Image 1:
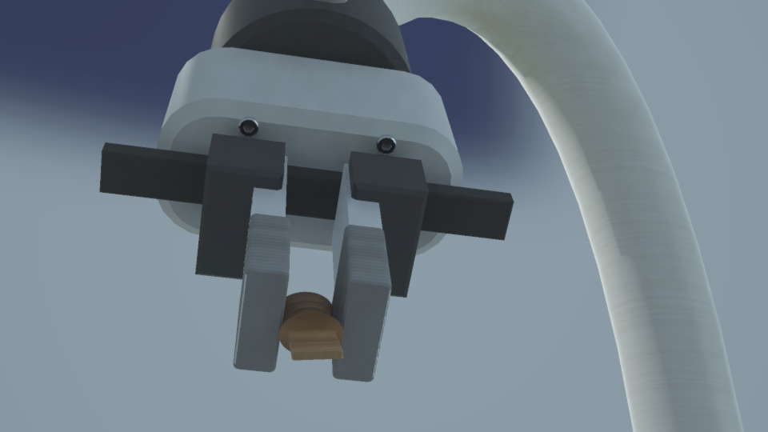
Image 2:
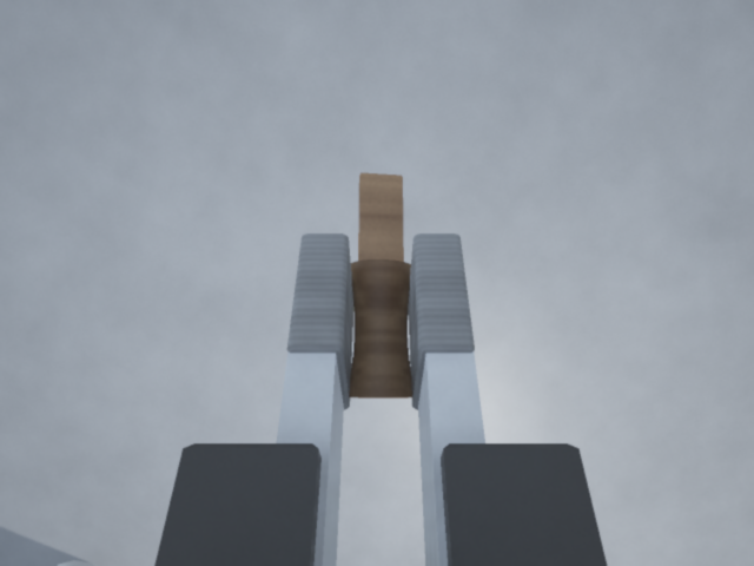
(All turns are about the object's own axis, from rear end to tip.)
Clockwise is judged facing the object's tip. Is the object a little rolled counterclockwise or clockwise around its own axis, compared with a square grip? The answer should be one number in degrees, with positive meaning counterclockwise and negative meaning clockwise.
7.8
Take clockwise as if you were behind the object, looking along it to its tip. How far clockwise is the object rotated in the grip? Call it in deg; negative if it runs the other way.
7.8
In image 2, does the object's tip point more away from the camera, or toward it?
away
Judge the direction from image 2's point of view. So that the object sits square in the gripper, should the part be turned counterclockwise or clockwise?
counterclockwise
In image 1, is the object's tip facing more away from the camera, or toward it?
toward
